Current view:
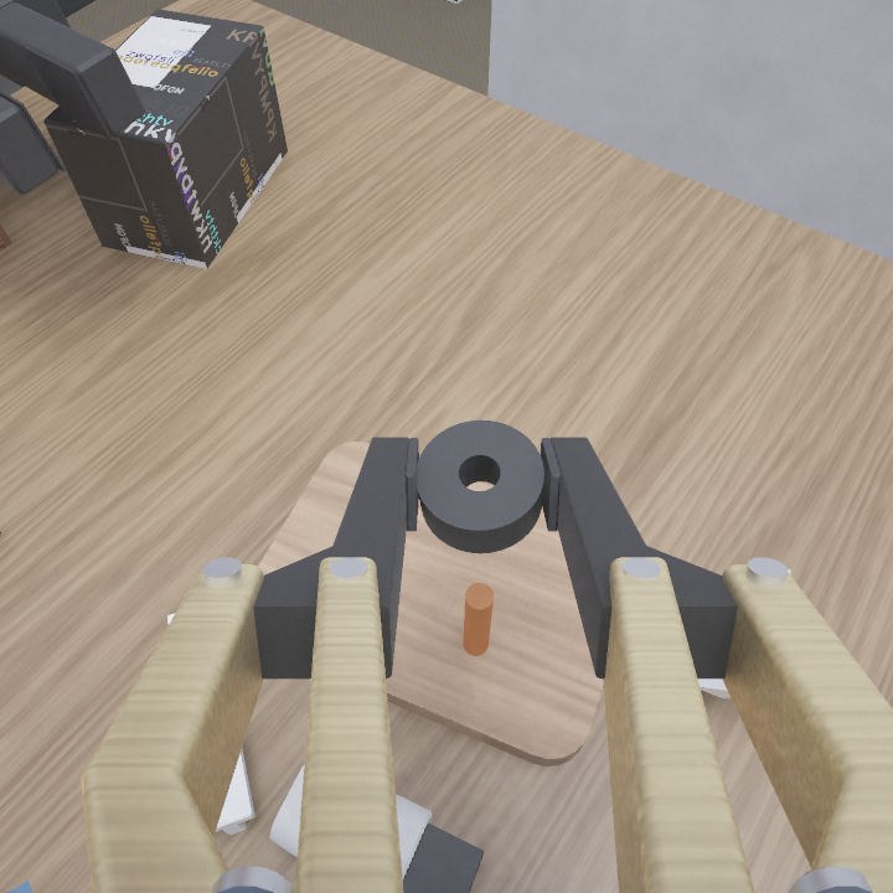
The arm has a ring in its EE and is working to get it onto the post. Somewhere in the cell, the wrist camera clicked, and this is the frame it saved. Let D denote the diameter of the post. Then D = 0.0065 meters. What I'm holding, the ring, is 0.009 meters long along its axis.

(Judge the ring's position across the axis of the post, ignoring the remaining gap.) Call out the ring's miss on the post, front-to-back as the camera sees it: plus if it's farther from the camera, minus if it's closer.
-1 mm
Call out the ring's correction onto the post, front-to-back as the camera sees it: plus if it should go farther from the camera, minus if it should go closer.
+1 mm
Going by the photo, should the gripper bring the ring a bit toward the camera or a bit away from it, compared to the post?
A bit away from the camera, 1 mm.
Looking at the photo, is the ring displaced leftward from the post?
Yes
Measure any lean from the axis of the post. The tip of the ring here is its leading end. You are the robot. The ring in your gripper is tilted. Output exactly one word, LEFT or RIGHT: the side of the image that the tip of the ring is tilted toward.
RIGHT
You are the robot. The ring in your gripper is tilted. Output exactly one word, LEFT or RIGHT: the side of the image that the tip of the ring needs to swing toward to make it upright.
LEFT
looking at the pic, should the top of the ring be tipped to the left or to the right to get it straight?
right
